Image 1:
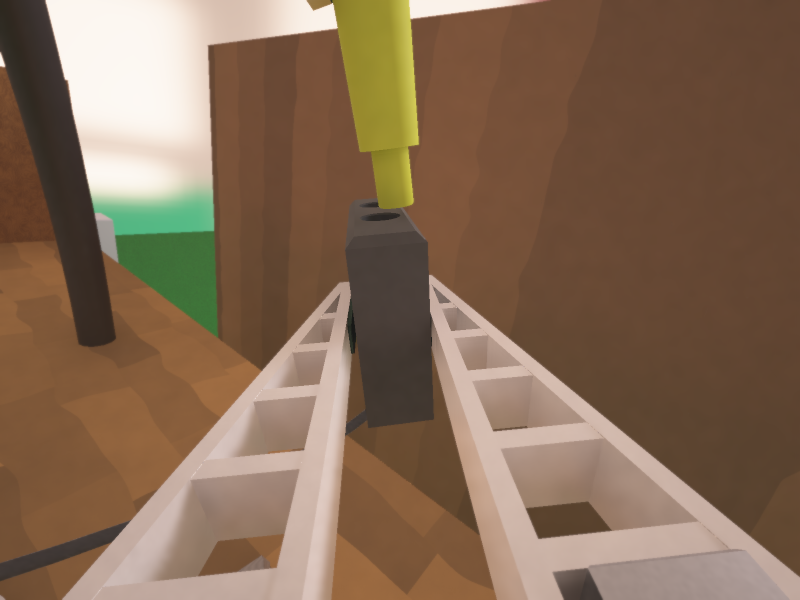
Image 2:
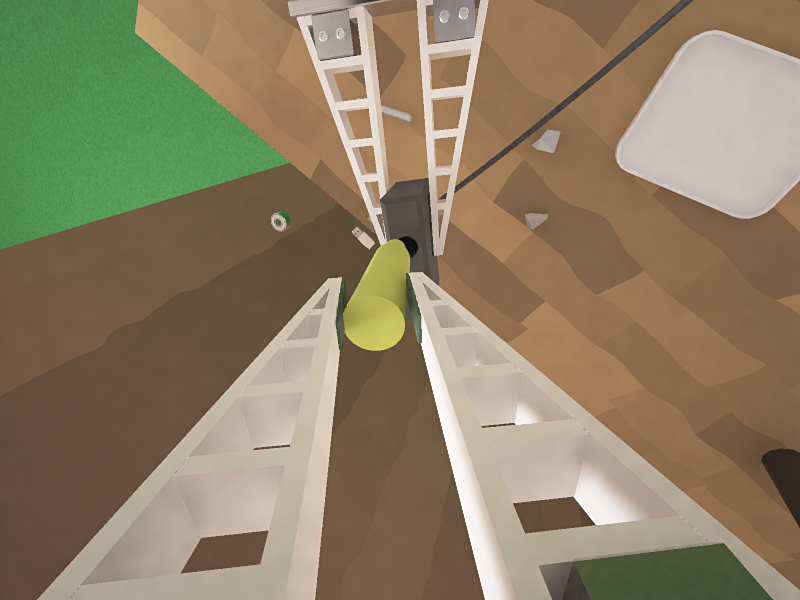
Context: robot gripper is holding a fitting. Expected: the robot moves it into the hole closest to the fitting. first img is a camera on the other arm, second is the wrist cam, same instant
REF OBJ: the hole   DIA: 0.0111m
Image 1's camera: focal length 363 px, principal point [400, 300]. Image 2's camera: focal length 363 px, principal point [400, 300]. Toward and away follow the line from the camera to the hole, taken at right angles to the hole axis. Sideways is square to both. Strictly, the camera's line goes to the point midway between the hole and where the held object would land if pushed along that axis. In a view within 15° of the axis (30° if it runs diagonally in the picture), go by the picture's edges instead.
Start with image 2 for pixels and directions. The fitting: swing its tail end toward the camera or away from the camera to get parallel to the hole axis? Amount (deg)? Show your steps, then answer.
Leading end at [395, 249]
50 mm back along its center line: [382, 292]
If it were straight, that would be at [375, 292]
The difference has a component of 3.4 px toward the camera
At about 2.45 px/mm, that's 3.4 / 2.45 = 1.4 mm
Its tail end leans asin(1.4 / 50) = 2° that way, so its leading end points away from the camera
So: away, 2°
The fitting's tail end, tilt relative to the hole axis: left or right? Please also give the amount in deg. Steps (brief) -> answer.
Leading end at [395, 249]
50 mm back along its center line: [382, 292]
If it were straight, that would be at [375, 292]
The difference has a component of 6.7 px right
At about 2.77 px/mm, that's 6.7 / 2.77 = 2.4 mm
Its tail end leans asin(2.4 / 50) = 3° that way, so its leading end points left
So: right, 3°
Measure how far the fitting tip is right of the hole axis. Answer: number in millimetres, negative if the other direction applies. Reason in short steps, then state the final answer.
Leading end at [395, 249], hole at [406, 247]
Gap along the axis ≈ 3.0 mm
Pushed straight in, it lands at [396, 247]
Its miss has a component of 9.6 px left
Scale that way ≈ 2.04 px/mm
Offset = 9.6 / 2.04 = 4.7 mm
So: -4.7
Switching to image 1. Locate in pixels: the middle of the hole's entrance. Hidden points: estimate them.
[379, 216]
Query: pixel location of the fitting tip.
[396, 205]
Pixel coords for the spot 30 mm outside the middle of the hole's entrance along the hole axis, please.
[369, 100]
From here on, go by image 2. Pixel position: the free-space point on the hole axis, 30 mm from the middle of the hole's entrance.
[397, 270]
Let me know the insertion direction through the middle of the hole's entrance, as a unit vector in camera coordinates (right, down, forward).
[0.14, -0.44, 0.89]
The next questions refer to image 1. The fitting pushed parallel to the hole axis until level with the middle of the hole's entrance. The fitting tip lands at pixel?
[397, 215]
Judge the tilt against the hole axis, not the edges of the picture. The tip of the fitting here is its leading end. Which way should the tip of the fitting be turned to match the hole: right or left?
Left
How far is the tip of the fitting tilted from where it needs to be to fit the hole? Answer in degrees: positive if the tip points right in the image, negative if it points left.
+3°
